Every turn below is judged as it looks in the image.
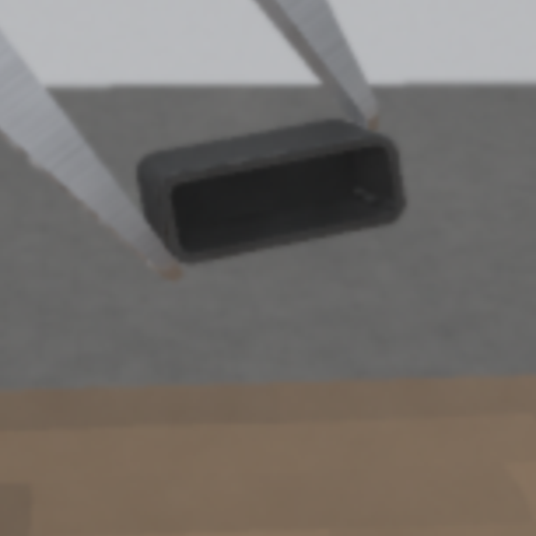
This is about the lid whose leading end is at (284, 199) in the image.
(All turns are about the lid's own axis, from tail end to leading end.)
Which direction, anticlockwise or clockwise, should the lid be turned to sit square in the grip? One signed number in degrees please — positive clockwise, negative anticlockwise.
-26
